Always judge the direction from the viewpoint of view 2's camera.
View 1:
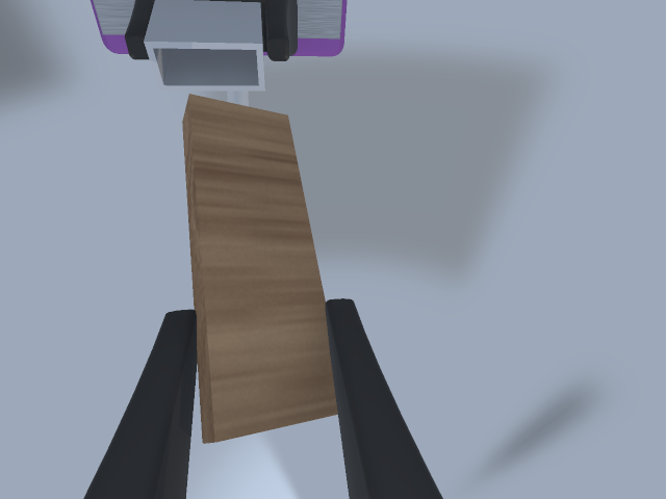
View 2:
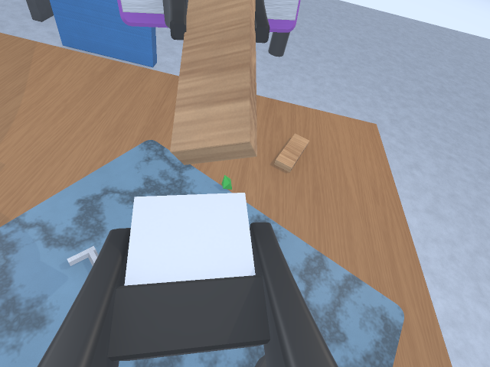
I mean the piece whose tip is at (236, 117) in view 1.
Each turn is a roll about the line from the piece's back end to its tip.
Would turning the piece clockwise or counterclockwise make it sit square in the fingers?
clockwise

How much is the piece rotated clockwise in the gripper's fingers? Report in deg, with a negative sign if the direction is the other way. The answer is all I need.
-22
